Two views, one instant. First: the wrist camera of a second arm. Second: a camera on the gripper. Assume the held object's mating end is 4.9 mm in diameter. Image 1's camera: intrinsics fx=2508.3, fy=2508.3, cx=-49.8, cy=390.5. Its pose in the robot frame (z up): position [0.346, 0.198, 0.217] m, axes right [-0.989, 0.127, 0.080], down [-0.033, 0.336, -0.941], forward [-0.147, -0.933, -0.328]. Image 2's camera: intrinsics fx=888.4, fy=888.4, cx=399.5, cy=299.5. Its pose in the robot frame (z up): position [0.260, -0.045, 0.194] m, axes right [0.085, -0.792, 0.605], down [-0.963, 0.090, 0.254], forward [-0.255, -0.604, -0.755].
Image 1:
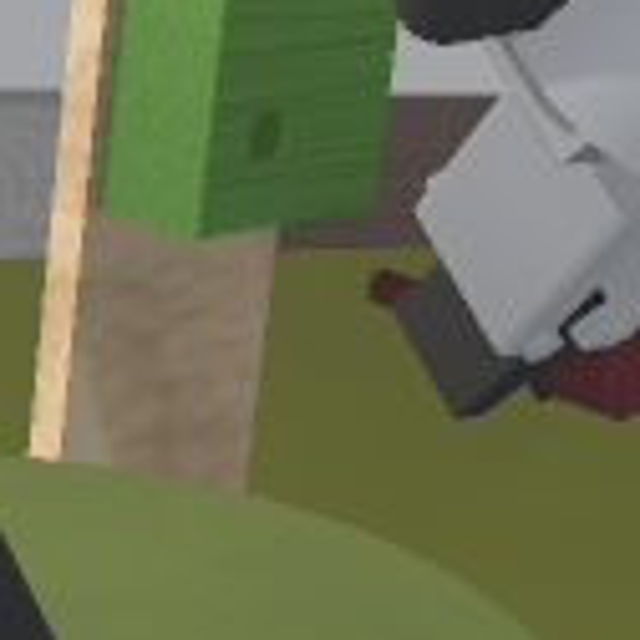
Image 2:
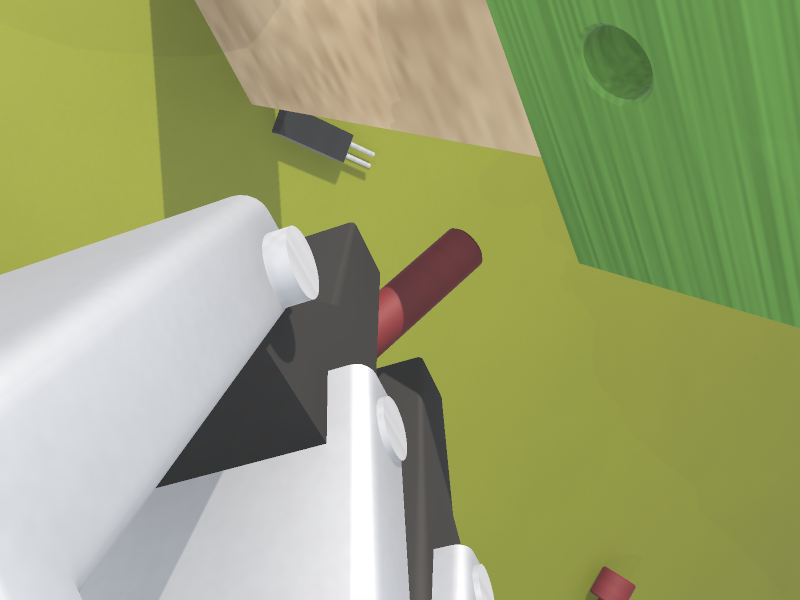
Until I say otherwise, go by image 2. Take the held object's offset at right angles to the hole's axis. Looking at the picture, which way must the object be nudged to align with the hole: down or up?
Up

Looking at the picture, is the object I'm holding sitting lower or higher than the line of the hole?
lower

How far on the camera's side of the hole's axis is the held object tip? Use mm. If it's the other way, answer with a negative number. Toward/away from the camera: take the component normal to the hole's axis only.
-27

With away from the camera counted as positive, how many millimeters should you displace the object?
-27 mm

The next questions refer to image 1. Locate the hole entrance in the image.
(268, 136)

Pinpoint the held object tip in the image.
(377, 285)

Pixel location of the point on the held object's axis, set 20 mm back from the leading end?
(502, 328)

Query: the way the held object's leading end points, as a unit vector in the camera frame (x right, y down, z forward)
[-0.67, -0.30, 0.68]

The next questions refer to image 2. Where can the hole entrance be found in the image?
(613, 66)

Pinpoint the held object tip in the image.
(467, 245)

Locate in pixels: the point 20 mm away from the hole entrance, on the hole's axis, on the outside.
(435, 220)

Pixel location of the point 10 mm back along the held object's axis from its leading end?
(399, 305)

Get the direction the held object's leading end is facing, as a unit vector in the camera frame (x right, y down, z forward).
[0.70, -0.62, 0.34]

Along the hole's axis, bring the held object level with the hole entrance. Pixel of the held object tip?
(505, 210)

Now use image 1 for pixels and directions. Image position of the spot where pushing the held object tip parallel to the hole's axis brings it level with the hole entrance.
(341, 273)
